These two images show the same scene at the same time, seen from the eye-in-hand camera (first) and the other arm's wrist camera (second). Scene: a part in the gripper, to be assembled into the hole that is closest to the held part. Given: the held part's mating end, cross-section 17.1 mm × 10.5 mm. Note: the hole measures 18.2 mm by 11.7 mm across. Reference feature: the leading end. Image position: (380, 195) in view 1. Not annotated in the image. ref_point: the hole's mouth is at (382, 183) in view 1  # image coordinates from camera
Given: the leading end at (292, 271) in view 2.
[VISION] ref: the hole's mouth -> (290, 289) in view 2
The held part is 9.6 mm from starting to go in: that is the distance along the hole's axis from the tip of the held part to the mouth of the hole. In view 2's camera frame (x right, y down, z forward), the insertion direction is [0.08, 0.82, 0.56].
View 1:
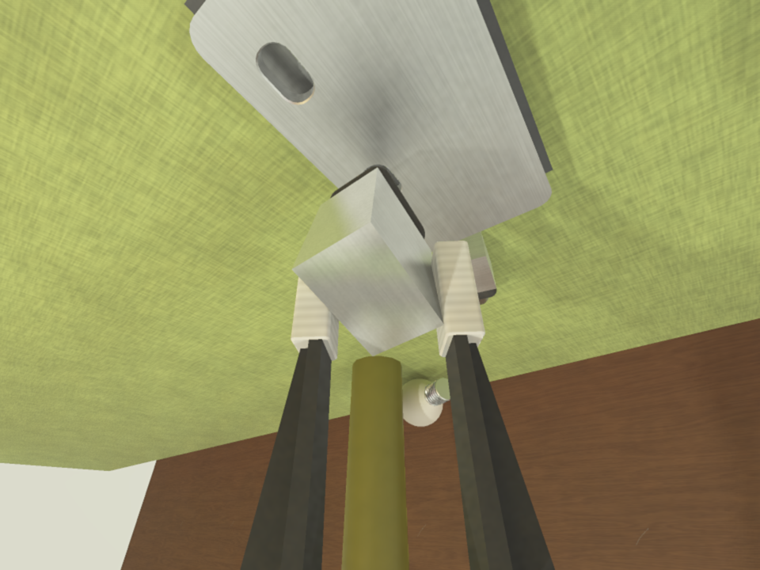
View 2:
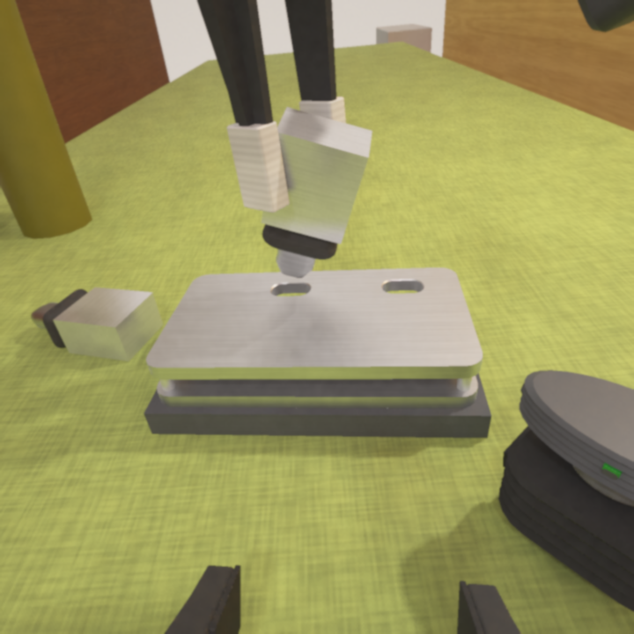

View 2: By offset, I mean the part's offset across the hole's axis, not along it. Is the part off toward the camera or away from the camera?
toward the camera
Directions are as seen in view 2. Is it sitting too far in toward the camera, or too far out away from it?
Too far in toward the camera
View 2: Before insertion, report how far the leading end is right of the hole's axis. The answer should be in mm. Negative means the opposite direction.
+1.9
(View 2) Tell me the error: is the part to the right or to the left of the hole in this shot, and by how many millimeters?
To the right, 1.9 millimeters
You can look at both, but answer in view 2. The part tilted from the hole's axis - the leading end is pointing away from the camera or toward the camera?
away
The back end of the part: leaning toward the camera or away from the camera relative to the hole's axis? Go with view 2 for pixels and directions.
toward
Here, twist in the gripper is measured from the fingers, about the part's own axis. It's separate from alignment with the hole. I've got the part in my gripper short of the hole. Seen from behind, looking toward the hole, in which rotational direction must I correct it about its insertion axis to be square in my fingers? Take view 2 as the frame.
Clockwise
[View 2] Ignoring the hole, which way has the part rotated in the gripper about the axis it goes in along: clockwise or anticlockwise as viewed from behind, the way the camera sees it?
anticlockwise
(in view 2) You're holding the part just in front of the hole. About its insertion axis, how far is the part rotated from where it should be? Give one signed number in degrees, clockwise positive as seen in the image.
+2.3°
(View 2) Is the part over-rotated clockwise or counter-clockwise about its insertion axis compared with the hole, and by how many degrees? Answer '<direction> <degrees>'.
clockwise 2.3
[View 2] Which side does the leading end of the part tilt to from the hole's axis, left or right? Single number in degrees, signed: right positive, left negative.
-15.4
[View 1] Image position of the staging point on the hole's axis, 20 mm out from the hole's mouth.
(382, 218)
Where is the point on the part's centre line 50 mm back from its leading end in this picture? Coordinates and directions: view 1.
(374, 261)
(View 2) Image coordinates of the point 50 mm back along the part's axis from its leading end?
(316, 173)
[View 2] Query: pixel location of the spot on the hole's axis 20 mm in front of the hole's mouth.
(285, 250)
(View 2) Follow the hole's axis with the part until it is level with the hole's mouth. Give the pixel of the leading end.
(295, 289)
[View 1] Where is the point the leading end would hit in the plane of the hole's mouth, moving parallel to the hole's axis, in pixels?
(380, 179)
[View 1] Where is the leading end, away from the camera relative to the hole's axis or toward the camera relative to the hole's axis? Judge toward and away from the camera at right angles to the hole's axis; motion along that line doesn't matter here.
toward
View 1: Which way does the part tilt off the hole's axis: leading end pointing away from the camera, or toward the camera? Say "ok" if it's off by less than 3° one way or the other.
away
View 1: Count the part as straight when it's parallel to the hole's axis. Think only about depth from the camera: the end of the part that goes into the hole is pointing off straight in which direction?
Away from the camera
